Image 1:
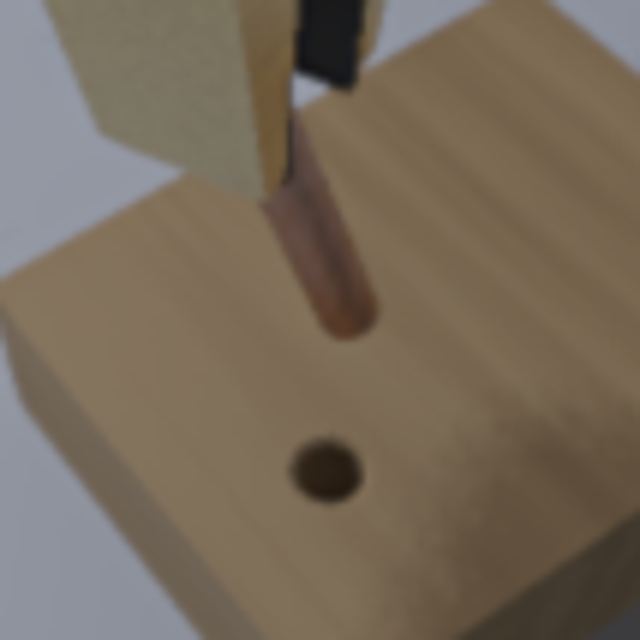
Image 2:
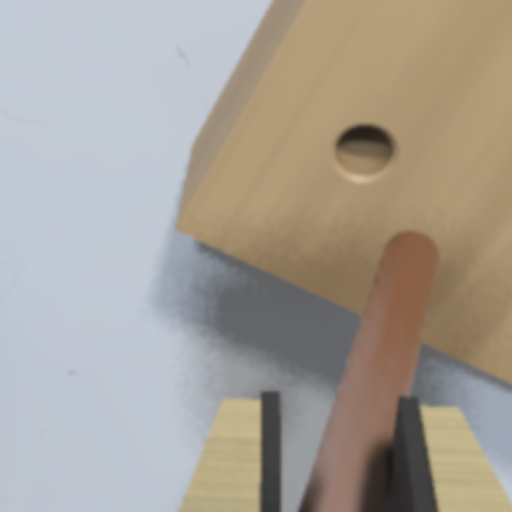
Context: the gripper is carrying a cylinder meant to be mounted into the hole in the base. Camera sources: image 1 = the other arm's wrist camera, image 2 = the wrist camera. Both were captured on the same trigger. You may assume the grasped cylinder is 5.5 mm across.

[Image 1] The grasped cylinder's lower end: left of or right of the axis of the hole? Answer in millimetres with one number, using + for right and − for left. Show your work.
Tip at [348, 312], hole at [330, 470]
Gap along the axis ≈ 20.4 mm
Pushed straight in, it lands at [352, 438]
Its miss has a component of 23.1 px right
Scale that way ≈ 10.56 px/mm
Offset = 23.1 / 10.56 = 2.2 mm
=> 2.2
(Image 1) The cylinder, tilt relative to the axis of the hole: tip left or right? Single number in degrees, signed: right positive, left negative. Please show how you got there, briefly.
Tip at [348, 312]
10 mm back along its center line: [321, 253]
If it were straight, that would be at [347, 240]
The difference has a component of 25.9 px left
At about 12.25 px/mm, that's 25.9 / 12.25 = 2.1 mm
Its back end leans asin(2.1 / 10) = 12° that way, so its tip points right
=> 12
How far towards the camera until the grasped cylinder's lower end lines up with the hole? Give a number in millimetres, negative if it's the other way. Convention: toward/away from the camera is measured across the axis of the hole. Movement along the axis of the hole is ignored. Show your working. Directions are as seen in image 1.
Image 1: tip at [348, 312], hole at [330, 470]
Image 2: tip at [411, 256], hole at [364, 153]
Let g be the gap along the axis, d the offset away from image 1's camera, and s the offset to the right in image 1
s ≈ 2.2 mm
In image 1 it looks 13.5 mm out along the axis: 0.52 g + 0.85 d - 0.01 s = 13.5
In image 2 it looks 10.6 mm out along the axis: 0.48 g - 0.31 d + 0.82 s = 10.6
Solving: g = 20.5 mm, d = 3.4 mm
=> 3.4
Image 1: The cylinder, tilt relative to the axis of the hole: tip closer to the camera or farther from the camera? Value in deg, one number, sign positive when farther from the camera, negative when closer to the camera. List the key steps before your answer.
Tip at [348, 312]
10 mm back along its center line: [321, 253]
If it were straight, that would be at [347, 240]
The difference has a component of 10.1 px closer to the camera
At about 9.59 px/mm, that's 10.1 / 9.59 = 1.1 mm
Its back end leans asin(1.1 / 10) = 6° that way, so its tip points farther from the camera
=> 6
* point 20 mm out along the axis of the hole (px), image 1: [324, 348]
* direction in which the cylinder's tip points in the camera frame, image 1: [0.28, 0.48, 0.83]
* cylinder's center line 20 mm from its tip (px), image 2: [383, 357]
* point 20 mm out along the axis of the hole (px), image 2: [370, 249]
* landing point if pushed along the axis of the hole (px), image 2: [399, 156]
